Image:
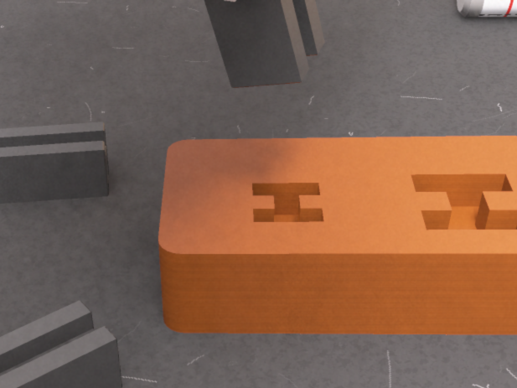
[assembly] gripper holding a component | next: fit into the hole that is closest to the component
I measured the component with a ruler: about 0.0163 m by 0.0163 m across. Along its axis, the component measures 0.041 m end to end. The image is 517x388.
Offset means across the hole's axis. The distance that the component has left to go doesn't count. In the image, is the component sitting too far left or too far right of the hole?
Left
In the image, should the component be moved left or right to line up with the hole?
Right
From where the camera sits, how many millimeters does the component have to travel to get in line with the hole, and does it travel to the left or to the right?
3 mm, to the right
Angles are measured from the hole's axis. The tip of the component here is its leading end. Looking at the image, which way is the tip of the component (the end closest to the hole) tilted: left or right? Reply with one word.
right
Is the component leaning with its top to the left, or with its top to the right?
Top to the left
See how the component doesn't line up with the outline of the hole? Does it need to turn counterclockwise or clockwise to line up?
counterclockwise
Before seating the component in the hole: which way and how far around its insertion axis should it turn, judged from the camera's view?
counterclockwise 22°
